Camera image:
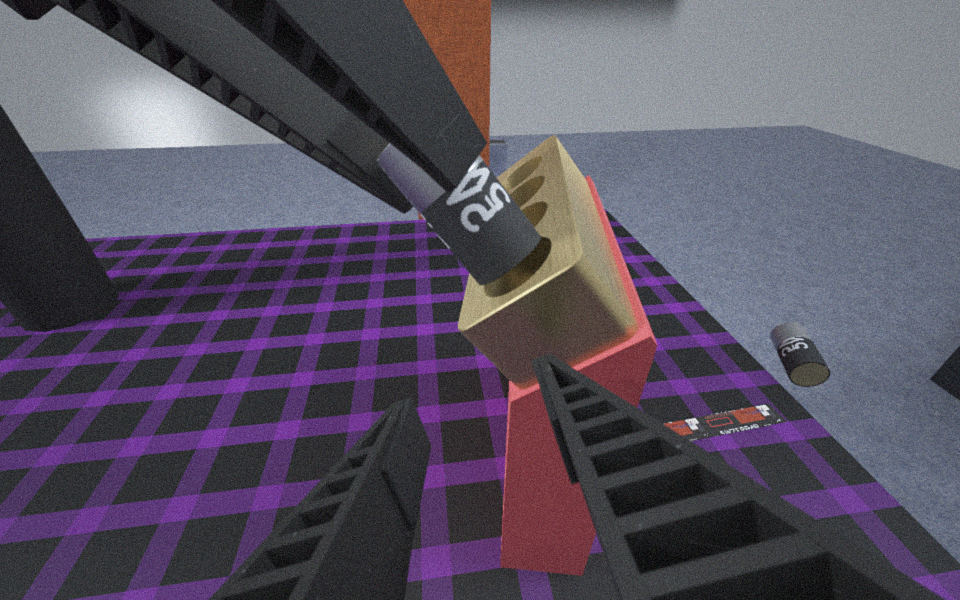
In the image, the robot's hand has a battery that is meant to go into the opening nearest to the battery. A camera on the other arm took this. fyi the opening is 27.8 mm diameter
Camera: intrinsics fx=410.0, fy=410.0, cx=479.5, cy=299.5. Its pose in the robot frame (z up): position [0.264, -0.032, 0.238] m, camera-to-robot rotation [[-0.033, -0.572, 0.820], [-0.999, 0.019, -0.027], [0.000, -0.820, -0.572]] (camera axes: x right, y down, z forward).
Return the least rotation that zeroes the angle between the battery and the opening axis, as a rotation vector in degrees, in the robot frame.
[1, -8, 6]

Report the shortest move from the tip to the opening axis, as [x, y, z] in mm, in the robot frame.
[-1.8, -0.7, 0.7]

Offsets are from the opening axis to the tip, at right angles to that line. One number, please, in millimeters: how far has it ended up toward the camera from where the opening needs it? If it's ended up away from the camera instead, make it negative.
-2.0 mm

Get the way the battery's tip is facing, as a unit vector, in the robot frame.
[-0.26, -0.62, -0.74]

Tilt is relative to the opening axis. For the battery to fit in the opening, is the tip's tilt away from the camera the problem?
No

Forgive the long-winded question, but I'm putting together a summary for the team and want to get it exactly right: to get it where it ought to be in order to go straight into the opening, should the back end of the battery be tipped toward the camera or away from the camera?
Toward
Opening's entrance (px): (516, 266)
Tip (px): (509, 260)
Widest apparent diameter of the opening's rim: 85 px
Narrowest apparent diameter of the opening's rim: 33 px
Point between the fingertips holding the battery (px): (441, 182)
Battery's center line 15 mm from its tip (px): (481, 225)
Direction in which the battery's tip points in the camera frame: [0.63, 0.74, 0.23]
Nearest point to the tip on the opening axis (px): (512, 261)
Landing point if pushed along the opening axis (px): (513, 265)
